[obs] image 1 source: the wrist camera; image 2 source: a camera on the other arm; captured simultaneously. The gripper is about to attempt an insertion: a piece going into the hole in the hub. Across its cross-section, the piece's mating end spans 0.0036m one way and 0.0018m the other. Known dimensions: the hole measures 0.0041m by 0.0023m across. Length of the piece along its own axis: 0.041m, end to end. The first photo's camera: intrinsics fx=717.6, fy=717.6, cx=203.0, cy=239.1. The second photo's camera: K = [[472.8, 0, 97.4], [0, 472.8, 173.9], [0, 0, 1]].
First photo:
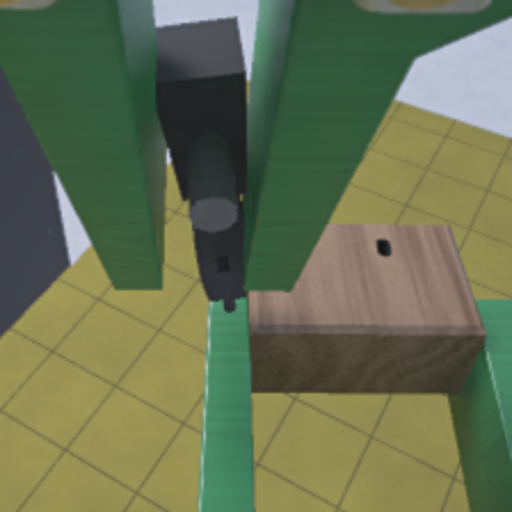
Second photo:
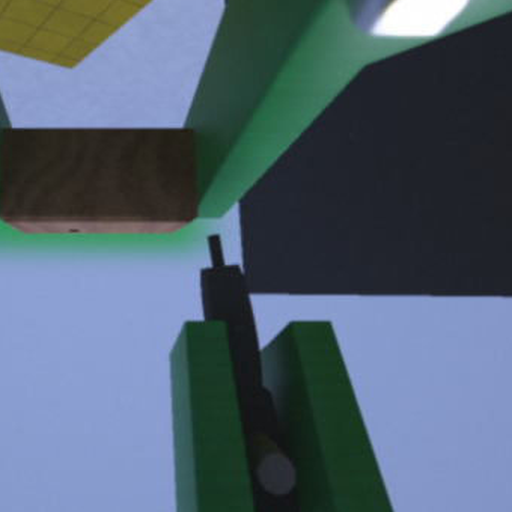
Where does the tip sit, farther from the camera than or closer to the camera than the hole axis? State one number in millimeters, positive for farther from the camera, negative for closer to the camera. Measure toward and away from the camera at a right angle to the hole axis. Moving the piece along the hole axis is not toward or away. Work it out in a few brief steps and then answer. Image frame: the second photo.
The second photo: tip at (213, 235), hole at (74, 230)
The first photo: tip at (229, 303), hole at (383, 247)
Let g be the gap along the axis, d the offset away from the second photo's camera, and s the offset to the right in the second photo
s ≈ 25.2 mm
In the second photo it looks 0.7 mm out along the axis: 1.0 g + 0.09 d - 0.01 s = 0.7
In the first photo it looks -12.8 mm out along the axis: 0.72 g + 0.63 d - 0.29 s = -12.8
Solving: g = 1.9 mm, d = -10.9 mm
Final answer: -10.9
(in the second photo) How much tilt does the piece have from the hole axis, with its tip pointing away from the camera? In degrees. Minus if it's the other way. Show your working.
If it were straight, the piece would be seen about 85° from end-on
It's seen about 85° from end-on
Its rear end leans 85 - 85 = 0°
Final answer: 0
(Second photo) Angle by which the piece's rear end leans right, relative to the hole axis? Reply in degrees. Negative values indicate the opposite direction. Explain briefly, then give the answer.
Tip at (213, 235)
30 mm back along its center line: (247, 429)
If it were straight, that would be at (223, 429)
The difference has a component of 23.2 px right
At about 6.59 px/mm, that's 23.2 / 6.59 = 3.5 mm
Its rear end leans asin(3.5 / 30) = 7° that way, so its tip points left
Final answer: 7
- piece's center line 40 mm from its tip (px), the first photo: (196, 54)
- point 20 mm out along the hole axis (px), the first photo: (411, 144)
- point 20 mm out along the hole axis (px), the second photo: (73, 337)
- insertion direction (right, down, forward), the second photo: [0.00, -0.98, 0.21]
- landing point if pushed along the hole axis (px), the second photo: (212, 223)
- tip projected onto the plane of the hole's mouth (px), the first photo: (229, 312)
